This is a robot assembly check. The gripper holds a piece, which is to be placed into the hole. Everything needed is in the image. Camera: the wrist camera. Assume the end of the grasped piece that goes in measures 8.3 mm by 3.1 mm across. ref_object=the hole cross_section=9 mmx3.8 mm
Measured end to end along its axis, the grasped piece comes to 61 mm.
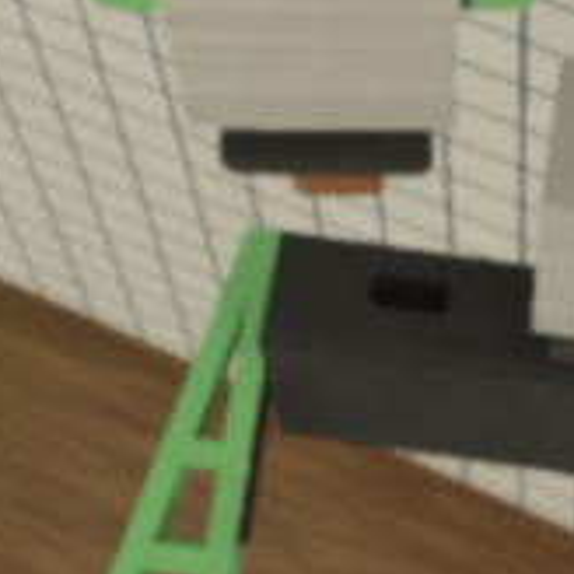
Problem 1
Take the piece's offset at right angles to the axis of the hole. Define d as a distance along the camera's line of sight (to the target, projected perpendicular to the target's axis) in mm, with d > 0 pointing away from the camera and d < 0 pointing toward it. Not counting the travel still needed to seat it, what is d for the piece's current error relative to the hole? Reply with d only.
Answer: -4.6
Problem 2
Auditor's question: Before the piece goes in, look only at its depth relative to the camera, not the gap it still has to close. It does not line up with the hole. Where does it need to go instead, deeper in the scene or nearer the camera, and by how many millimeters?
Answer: Deeper in the scene, 4.6 mm
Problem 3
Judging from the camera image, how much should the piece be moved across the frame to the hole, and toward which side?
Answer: 5.7 mm toward the right
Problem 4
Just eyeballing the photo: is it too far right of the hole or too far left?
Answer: It's too far left.
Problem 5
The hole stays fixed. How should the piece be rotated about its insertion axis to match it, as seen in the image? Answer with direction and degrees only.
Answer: clockwise 8 degrees
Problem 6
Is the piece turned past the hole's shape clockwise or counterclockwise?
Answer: counterclockwise
